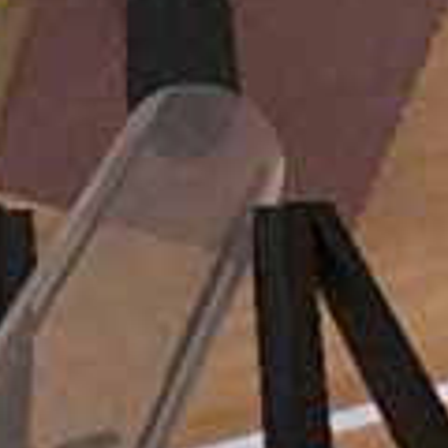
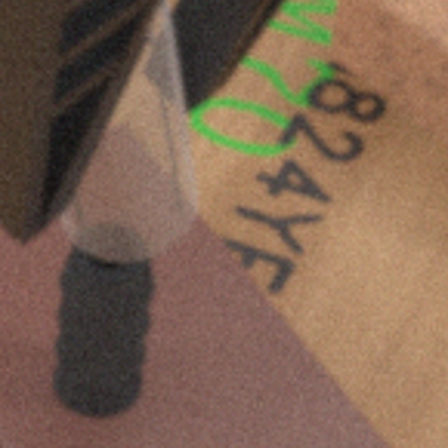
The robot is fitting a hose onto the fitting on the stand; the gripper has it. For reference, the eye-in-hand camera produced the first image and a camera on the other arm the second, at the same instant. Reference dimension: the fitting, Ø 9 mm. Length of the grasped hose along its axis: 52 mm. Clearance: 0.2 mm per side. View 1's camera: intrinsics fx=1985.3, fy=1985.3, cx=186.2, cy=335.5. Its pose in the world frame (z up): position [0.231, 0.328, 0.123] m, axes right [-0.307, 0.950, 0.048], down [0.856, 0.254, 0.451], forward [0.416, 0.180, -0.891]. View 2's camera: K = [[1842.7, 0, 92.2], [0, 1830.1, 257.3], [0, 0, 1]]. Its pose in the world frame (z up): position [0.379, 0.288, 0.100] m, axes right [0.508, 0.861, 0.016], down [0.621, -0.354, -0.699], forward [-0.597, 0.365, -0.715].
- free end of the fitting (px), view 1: [184, 118]
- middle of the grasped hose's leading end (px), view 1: [202, 160]
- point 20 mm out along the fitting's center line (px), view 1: [190, 245]
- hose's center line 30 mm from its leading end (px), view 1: [100, 356]
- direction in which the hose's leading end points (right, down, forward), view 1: [0.21, -0.47, 0.86]
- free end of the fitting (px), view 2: [110, 251]
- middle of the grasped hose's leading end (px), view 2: [129, 205]
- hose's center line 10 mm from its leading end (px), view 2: [115, 140]
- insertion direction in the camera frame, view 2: [-0.06, 0.65, 0.76]
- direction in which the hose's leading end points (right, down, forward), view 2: [0.13, 0.52, 0.84]
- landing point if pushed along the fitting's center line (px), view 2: [124, 248]
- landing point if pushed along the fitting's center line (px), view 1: [199, 126]

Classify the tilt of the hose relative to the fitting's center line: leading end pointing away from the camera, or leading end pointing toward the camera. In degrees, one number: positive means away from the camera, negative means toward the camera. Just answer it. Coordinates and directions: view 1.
3

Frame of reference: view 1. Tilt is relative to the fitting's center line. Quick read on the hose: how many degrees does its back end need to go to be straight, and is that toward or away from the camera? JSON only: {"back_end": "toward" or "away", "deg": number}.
{"back_end": "away", "deg": 3}

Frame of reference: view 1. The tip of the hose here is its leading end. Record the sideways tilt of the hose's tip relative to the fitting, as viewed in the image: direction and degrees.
Right, 13°

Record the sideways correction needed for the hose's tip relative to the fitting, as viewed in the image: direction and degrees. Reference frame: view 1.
Left, 13°

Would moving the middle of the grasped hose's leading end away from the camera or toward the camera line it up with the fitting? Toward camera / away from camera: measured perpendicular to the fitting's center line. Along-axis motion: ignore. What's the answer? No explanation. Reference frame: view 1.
toward

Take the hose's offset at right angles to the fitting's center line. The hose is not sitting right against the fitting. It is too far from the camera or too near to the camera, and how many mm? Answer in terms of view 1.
Too far from the camera, by 1 mm.

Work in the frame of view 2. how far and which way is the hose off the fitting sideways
1 mm right

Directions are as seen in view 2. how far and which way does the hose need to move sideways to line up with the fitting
1 mm left
